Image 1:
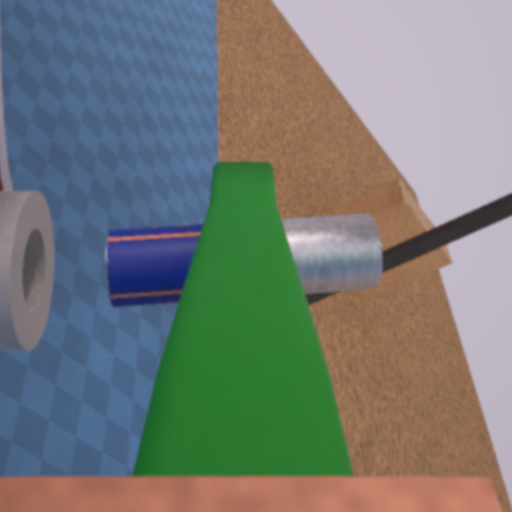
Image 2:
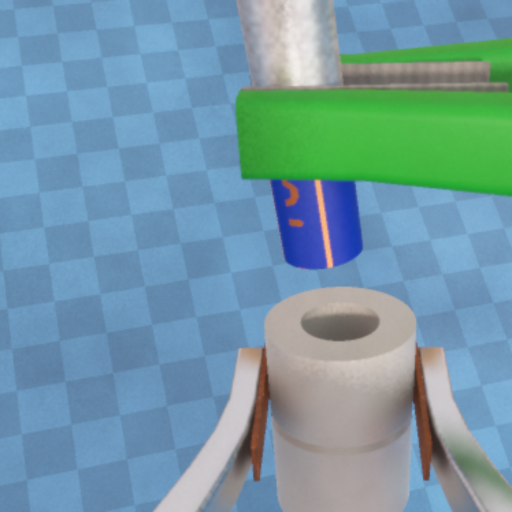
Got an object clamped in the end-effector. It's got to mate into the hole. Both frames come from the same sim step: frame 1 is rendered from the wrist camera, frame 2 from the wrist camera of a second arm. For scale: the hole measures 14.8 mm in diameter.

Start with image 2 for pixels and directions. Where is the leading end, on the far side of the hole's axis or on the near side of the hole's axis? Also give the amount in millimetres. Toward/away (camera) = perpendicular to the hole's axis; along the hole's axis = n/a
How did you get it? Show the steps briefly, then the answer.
Image 2: leading end at [323, 253], hole at [340, 321]
Image 1: leading end at [109, 268], hole at [34, 269]
Let g be the gap along the axis, d the offset away from image 2's camera, and s the offset to the right in image 2
s ≈ -2.7 mm
In image 2 it looks 12.2 mm out along the axis: 0.87 g + 0.49 d + 0.01 s = 12.2
In image 1 it looks -0.2 mm across the axis (down is positive): 0.82 d + 0.57 s = -0.2
Solving: g = 13.1 mm, d = 1.6 mm
Final answer: Far side, 1.6 mm

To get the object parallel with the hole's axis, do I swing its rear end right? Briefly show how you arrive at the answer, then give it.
Leading end at [323, 253]
30 mm back along its center line: [297, 80]
If it were straight, that would be at [318, 78]
The difference has a component of 21.5 px left
At about 6.33 px/mm, that's 21.5 / 6.33 = 3.4 mm
Its rear end leans asin(3.4 / 30) = 7° that way, so its leading end points right
Final answer: Yes

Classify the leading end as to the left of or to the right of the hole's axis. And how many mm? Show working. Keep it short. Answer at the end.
Leading end at [323, 253], hole at [340, 321]
Gap along the axis ≈ 13.1 mm
Pushed straight in, it lands at [325, 317]
Its miss has a component of 14.5 px left
Scale that way ≈ 5.34 px/mm
Offset = 14.5 / 5.34 = 2.7 mm
Final answer: Left, 2.7 mm

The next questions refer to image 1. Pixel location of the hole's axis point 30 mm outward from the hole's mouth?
[199, 269]

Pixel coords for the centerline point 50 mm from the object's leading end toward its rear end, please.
[372, 250]

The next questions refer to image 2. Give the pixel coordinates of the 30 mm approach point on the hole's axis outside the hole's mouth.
[337, 162]

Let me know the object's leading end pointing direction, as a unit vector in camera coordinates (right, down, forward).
[0.13, 0.83, 0.54]

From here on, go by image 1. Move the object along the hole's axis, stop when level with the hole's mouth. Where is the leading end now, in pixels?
[39, 268]

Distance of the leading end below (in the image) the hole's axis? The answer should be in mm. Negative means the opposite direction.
-0.2
